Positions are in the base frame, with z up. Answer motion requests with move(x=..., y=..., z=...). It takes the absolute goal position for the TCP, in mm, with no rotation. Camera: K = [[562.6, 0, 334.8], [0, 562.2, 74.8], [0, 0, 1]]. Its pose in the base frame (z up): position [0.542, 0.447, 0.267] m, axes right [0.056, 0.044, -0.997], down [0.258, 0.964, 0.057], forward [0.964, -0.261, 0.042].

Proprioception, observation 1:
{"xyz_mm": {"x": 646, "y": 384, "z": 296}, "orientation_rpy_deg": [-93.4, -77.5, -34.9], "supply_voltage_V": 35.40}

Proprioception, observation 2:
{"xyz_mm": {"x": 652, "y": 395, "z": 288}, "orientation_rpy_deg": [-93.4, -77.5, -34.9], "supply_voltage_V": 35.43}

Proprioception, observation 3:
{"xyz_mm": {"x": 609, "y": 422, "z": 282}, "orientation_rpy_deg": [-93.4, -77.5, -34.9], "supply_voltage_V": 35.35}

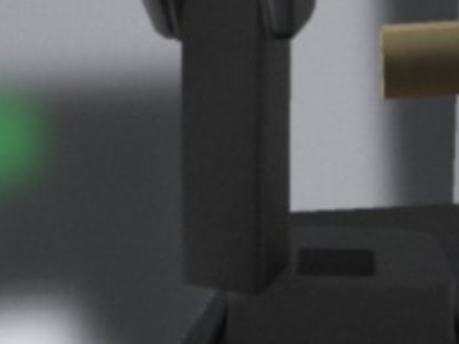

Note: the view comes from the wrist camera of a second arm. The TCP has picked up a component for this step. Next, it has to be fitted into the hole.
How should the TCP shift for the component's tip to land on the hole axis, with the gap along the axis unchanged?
move(x=616, y=421, z=270)
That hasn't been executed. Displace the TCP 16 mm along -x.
move(x=593, y=422, z=282)
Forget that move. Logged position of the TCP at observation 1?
{"x": 646, "y": 384, "z": 296}
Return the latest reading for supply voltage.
35.35 V
